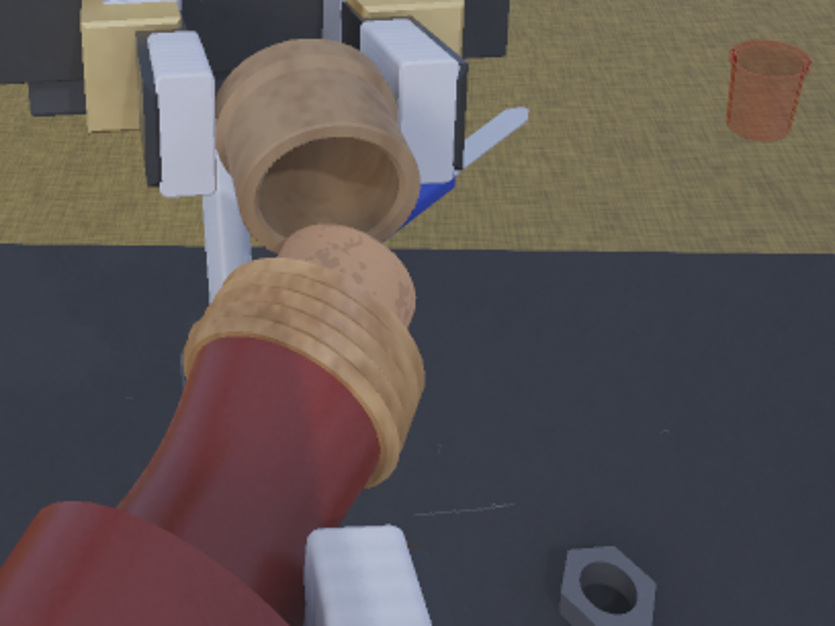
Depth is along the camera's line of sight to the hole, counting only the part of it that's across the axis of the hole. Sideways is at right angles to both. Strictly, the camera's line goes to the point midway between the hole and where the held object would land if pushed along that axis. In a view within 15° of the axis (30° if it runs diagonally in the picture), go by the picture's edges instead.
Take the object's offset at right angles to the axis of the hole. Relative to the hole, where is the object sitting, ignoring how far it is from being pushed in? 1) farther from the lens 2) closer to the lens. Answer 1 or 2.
1

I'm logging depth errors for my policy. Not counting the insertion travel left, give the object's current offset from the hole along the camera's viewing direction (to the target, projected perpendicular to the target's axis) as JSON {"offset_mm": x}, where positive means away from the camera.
{"offset_mm": 7.9}

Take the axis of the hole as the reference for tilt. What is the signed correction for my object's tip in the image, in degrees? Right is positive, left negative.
-31°

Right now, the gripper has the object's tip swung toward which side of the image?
Right

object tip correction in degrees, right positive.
-31
